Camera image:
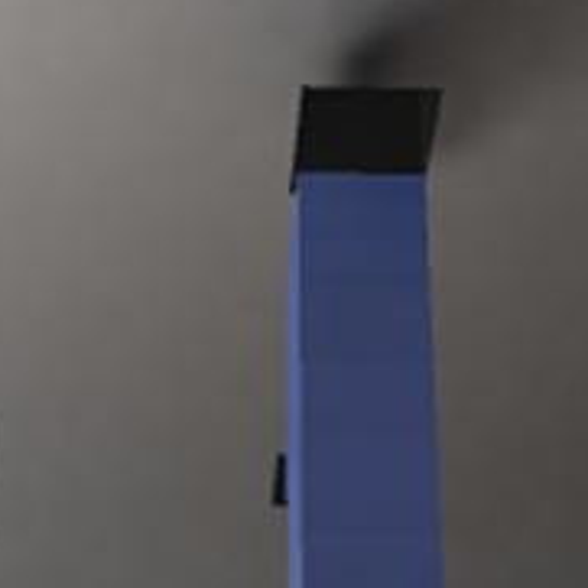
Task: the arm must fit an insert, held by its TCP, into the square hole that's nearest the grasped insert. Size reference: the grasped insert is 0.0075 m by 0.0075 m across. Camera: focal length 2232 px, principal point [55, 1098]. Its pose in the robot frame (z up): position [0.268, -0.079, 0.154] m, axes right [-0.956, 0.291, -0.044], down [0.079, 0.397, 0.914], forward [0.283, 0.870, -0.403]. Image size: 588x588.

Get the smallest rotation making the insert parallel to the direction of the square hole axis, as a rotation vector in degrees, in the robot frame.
[-3, 1, 0]
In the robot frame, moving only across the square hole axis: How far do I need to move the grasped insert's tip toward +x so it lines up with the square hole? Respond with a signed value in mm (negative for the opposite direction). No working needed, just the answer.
-0.6
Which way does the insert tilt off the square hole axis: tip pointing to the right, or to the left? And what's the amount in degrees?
0°
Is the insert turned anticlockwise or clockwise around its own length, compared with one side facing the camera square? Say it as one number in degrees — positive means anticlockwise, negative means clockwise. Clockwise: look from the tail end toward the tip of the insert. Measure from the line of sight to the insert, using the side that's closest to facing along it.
-8
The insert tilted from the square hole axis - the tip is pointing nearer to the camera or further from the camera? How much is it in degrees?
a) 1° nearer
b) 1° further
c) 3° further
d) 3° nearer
c
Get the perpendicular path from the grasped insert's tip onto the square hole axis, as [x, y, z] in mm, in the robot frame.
[-0.6, 0.5, 0.0]
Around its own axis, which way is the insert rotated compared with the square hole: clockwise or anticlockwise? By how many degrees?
0°
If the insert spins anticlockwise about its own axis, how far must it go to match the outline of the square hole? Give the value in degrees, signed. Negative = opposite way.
0
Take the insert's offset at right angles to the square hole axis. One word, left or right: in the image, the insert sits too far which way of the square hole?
left
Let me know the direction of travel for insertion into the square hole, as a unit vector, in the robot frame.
[0.00, 0.00, -1.00]
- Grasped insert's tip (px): [354, 225]
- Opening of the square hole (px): [363, 143]
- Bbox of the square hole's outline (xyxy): [288, 85, 443, 198]
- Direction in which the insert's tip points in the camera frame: [0.04, -0.89, 0.45]
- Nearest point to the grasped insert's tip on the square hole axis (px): [365, 229]
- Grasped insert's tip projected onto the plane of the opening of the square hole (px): [353, 139]
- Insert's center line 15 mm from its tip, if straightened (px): [357, 422]
